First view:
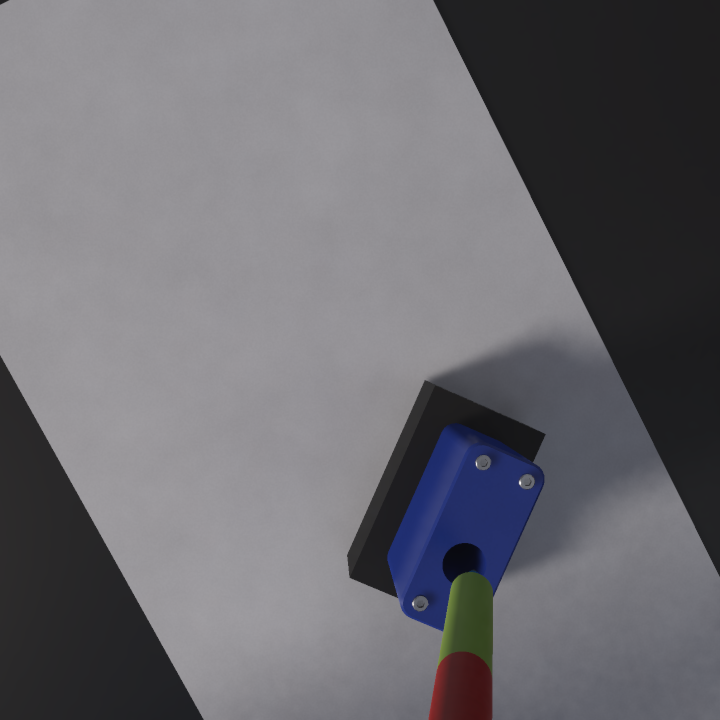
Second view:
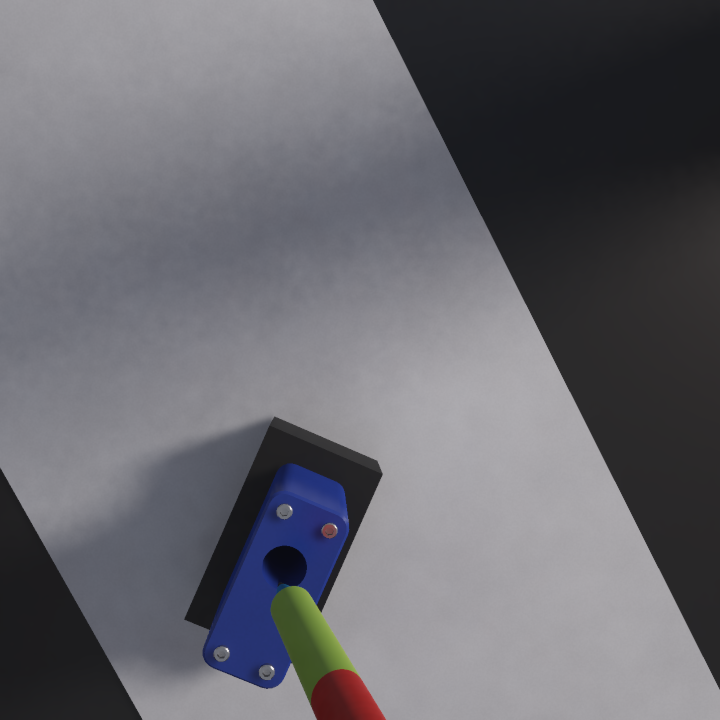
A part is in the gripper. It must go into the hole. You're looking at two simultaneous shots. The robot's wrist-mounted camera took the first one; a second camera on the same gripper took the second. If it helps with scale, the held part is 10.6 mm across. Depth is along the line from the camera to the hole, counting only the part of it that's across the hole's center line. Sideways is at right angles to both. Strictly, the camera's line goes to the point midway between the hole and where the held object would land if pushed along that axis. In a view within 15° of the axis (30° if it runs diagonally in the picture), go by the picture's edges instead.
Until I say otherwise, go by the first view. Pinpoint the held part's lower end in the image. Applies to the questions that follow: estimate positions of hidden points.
(473, 571)
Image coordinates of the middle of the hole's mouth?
(464, 564)
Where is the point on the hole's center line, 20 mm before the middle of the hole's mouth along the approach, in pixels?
(479, 590)
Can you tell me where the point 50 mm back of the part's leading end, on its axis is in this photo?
(466, 651)
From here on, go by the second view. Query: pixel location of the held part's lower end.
(280, 584)
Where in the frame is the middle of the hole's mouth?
(284, 567)
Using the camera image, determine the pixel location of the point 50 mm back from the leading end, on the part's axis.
(323, 668)
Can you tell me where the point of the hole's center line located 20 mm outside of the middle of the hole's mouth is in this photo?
(280, 593)
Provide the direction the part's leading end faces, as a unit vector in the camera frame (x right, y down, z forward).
[-0.28, -0.05, 0.96]
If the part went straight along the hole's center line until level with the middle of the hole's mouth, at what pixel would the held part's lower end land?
(281, 572)
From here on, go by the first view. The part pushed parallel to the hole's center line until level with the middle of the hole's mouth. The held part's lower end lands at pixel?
(466, 560)
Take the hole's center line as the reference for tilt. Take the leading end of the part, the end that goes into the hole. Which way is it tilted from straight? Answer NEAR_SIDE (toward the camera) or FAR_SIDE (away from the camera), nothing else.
FAR_SIDE
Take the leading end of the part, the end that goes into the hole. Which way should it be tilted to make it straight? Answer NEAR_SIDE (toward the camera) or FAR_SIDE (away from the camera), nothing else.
NEAR_SIDE
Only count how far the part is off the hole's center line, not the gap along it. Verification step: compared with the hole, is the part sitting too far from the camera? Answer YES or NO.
NO
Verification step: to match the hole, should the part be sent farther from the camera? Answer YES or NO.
YES
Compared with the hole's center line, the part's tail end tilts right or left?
Left
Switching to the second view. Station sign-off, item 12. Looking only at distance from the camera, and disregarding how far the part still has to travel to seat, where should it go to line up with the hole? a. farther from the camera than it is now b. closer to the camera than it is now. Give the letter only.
b
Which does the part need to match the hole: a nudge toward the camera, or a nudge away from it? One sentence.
It needs a nudge toward the camera.
